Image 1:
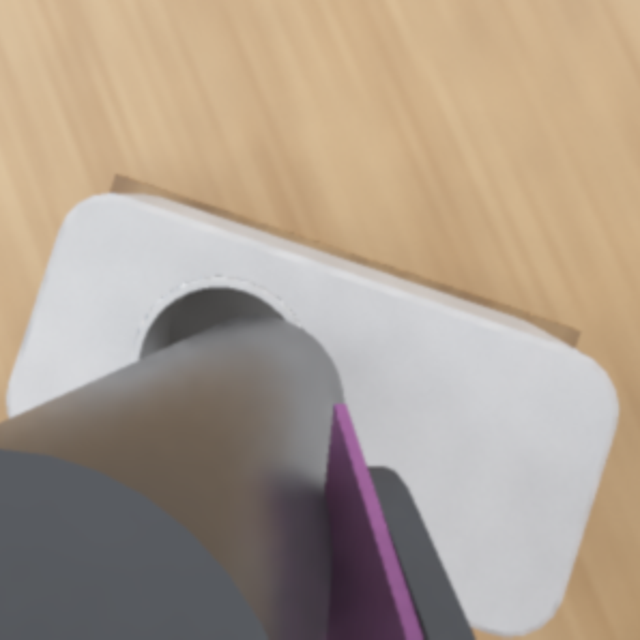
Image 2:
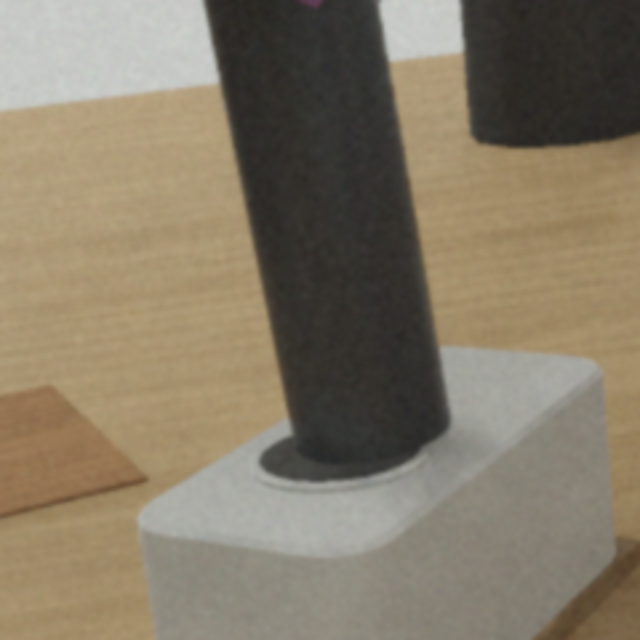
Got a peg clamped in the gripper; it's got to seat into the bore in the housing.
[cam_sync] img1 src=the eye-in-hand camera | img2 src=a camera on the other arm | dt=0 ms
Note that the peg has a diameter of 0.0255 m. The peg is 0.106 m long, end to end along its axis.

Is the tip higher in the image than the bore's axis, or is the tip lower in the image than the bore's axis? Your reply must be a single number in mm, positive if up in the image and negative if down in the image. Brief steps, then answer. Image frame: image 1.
Tip at (258, 400), bore at (220, 370)
Gap along the axis ≈ 1.1 mm
Pushed straight in, it lands at (259, 399)
Its miss has a component of 27.1 px down in the image
Scale that way ≈ 6.67 px/mm
Offset = 27.1 / 6.67 = 4.1 mm
Answer: -4.1
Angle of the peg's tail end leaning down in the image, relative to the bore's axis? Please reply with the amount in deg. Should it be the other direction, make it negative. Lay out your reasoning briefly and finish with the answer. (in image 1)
Tip at (258, 400)
50 mm back along its center line: (207, 473)
If it were straight, that would be at (228, 509)
The difference has a component of 33.7 px up in the image
At about 10.44 px/mm, that's 33.7 / 10.44 = 3.2 mm
Its tail end leans asin(3.2 / 50) = 4° that way, so its tip points down in the image
Answer: -4
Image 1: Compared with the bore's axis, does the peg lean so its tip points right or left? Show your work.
Tip at (258, 400)
50 mm back along its center line: (207, 473)
If it were straight, that would be at (228, 509)
The difference has a component of 20.9 px left
At about 10.13 px/mm, that's 20.9 / 10.13 = 2.1 mm
Its tail end leans asin(2.1 / 50) = 2° that way, so its tip points right
Answer: right
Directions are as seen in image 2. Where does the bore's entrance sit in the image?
(340, 451)
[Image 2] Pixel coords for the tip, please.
(372, 431)
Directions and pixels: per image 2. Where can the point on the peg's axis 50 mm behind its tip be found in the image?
(314, 126)
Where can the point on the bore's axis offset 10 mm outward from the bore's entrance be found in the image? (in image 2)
(333, 391)
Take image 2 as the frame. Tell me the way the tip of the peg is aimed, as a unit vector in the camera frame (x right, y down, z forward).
[0.17, 0.93, 0.33]
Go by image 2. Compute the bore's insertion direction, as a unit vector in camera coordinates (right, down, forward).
[0.10, 0.95, 0.31]
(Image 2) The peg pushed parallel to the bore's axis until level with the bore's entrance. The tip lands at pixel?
(373, 437)
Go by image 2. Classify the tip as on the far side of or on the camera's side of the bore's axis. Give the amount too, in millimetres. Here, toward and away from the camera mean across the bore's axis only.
far side, 4.7 mm
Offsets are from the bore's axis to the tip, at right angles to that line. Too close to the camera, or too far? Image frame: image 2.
Too far.
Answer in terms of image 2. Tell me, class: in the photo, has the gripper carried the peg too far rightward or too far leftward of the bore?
It has carried it too far rightward.
